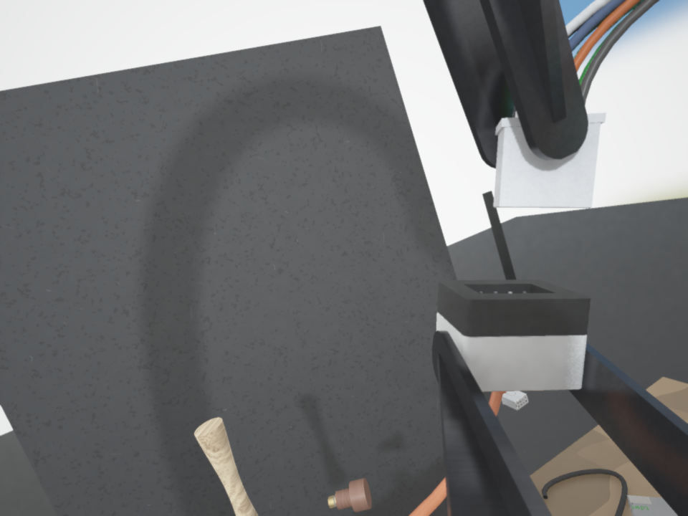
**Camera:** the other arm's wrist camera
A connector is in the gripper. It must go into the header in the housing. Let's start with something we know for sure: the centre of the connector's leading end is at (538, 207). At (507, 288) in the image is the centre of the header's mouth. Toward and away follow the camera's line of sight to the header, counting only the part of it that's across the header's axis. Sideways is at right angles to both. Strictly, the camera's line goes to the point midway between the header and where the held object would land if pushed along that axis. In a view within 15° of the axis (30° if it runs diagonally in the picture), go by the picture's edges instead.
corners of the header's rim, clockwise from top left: (463, 284), (530, 283), (555, 293), (480, 293)
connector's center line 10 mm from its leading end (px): (541, 167)
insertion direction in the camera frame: [0.00, 0.99, 0.14]
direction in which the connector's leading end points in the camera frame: [-0.01, 0.99, 0.14]
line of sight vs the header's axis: 78°
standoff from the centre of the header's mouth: 22 mm
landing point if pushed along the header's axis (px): (531, 292)

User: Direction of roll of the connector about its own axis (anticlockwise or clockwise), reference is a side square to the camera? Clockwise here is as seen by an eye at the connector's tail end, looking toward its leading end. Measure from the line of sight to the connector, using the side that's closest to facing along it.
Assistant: anticlockwise

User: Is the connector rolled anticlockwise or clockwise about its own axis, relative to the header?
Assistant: clockwise

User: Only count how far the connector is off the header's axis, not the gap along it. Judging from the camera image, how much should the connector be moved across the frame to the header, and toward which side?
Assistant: 6 mm toward the left

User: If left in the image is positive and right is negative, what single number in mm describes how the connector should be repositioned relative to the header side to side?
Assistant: +6 mm

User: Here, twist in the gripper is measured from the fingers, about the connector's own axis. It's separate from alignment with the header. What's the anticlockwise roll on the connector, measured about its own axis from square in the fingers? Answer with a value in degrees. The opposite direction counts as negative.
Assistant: -26

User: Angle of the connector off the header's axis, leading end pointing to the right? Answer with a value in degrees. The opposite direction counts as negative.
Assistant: 0

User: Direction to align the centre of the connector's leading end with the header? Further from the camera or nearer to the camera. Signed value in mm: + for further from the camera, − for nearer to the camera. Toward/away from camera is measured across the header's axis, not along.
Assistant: +2
